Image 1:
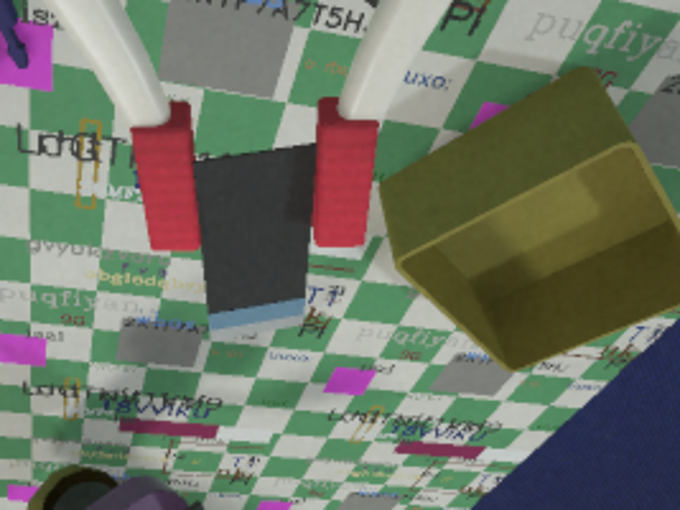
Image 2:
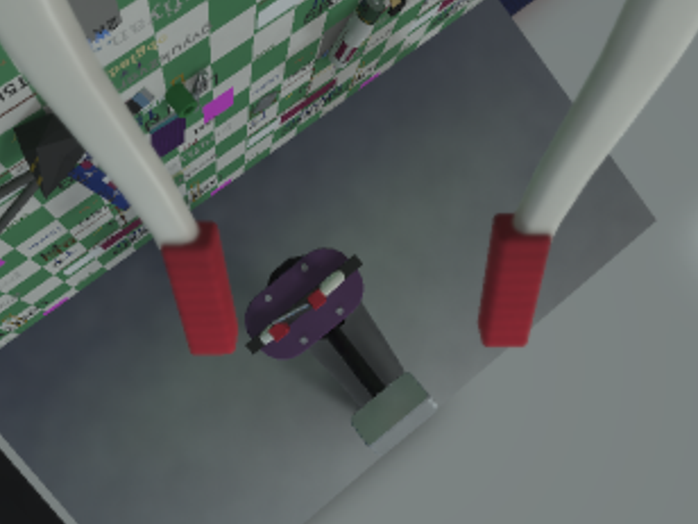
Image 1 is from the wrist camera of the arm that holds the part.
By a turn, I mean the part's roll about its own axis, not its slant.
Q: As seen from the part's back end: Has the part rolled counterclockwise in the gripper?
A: yes

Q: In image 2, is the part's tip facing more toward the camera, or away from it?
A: toward

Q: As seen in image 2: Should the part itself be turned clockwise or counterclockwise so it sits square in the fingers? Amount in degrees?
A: 11° counterclockwise

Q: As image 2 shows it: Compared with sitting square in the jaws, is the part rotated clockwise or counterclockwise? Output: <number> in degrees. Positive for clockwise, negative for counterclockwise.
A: 11
